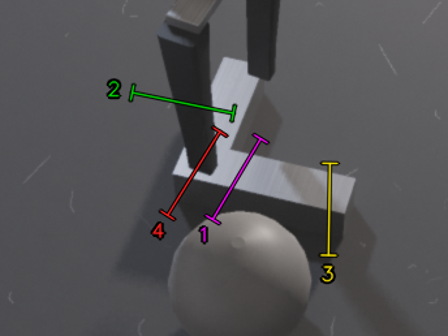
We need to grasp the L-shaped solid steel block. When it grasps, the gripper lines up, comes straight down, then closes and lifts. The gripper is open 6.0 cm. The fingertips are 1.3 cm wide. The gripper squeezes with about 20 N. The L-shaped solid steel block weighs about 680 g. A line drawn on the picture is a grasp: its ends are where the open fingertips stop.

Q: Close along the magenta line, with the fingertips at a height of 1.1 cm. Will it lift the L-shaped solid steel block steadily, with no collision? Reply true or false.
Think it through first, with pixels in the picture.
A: Open fingertips: (212, 219) and (260, 138)
Way in: clear.
The fingers overlap it by 1.2 cm from their tips.
Width at the pads: 2.5 cm
Once gripped, the pads press on it head-on.
Weight: about 680 g
Center of mass: (249, 158), 2.0 cm horizontally from the middle of where it's gripped
The pads can hold that.
Answer: true
